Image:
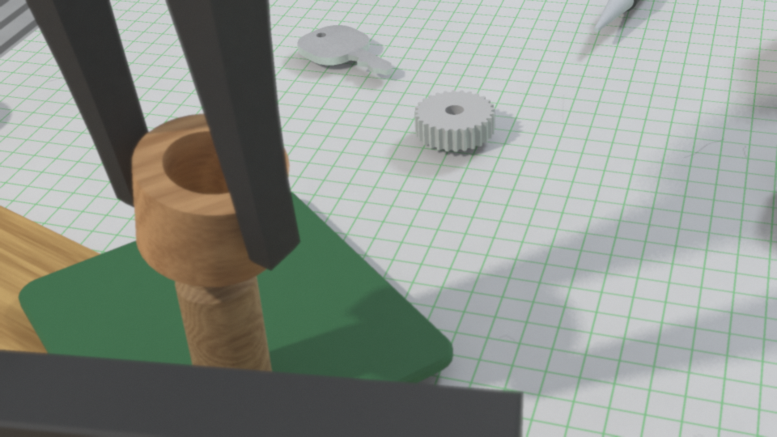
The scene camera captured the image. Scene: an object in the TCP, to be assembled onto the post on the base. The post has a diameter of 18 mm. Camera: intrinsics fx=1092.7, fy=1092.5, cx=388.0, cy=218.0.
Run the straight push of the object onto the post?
Not yet. Swing the object's top 8 degrees left and 10 degrees away from the camera, pivoting on its bottom. Shift the object 0.7 mm left and 0.8 mm away from the camera. Then guide it straight on.
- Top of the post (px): [214, 270]
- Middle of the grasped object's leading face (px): [210, 234]
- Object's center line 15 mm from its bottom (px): [211, 182]
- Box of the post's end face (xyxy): [182, 251, 245, 290]
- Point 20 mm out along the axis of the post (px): [200, 196]
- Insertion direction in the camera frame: [0.06, 0.81, 0.58]
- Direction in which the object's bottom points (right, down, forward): [-0.12, 0.72, 0.68]
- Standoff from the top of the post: 10.5 mm
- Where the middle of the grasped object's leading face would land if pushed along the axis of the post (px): [217, 272]
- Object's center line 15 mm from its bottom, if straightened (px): [199, 176]
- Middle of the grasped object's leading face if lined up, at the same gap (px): [207, 232]
